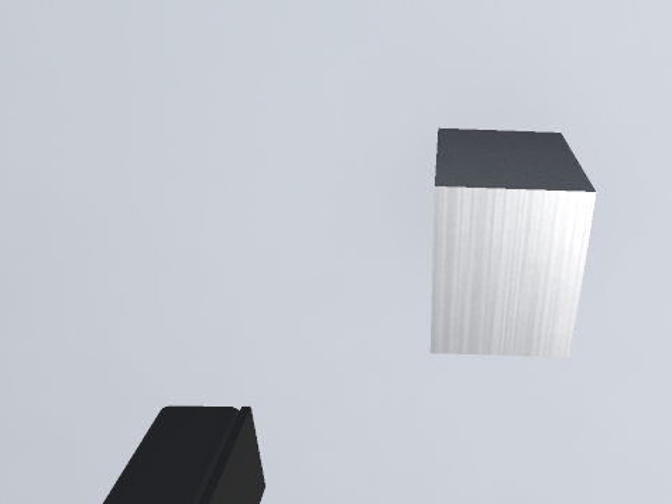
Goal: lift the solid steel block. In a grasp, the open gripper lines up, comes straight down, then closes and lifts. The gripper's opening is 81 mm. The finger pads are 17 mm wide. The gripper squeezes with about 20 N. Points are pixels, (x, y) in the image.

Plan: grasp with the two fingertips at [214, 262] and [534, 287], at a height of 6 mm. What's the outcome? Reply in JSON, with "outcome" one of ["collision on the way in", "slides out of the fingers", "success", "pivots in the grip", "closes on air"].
{"outcome": "collision on the way in"}
